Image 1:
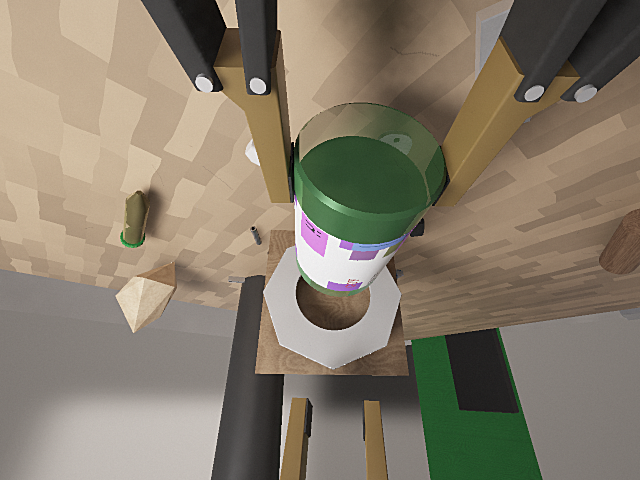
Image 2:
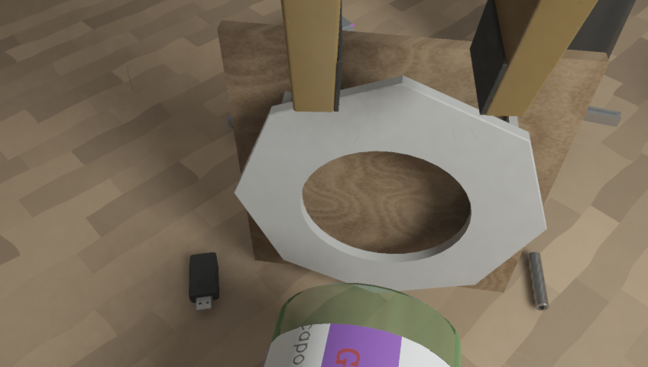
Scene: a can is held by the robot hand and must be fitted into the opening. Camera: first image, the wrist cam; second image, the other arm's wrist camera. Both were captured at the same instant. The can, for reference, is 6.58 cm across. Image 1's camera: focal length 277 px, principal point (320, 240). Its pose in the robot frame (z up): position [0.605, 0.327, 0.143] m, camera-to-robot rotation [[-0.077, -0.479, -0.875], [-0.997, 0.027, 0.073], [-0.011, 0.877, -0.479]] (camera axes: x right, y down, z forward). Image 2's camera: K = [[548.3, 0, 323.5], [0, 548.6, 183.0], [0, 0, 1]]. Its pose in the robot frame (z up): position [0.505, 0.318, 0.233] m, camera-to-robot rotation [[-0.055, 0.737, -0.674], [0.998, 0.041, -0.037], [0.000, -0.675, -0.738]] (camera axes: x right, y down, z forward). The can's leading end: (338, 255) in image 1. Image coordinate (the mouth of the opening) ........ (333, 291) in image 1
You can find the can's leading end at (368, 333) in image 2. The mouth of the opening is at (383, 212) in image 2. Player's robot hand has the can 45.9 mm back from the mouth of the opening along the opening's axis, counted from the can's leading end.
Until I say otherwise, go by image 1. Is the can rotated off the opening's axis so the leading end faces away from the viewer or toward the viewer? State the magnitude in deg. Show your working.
If it were straight, the can would be seen about 26° from end-on
It's seen about 25° from end-on
Its rear end leans 26 - 25 = 1° toward the viewer, so its leading end points away from the viewer
Answer: away, 1 degree
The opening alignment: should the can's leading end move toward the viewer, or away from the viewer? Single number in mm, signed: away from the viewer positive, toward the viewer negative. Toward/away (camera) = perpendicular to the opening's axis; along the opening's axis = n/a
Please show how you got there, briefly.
Image 1: leading end at (338, 255), opening at (333, 291)
Image 2: leading end at (368, 333), opening at (383, 212)
Let g be the gap along the axis, d the offset away from image 1's camera, and s the offset to the right in image 1
s ≈ -1.7 mm
In image 1 it looks 27.4 mm out along the axis: 0.32 g + 0.95 d + 0.01 s = 27.4
In image 2 it looks 43.9 mm out along the axis: 0.77 g + 0.63 d - 0.13 s = 43.9
Solving: g = 45.7 mm, d = 13.5 mm
Answer: -13.5
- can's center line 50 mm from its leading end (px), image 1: (348, 223)
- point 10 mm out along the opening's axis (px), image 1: (334, 287)
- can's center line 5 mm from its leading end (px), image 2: (365, 345)
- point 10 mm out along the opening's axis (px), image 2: (381, 232)
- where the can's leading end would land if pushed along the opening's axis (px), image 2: (378, 233)
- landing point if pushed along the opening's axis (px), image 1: (334, 277)
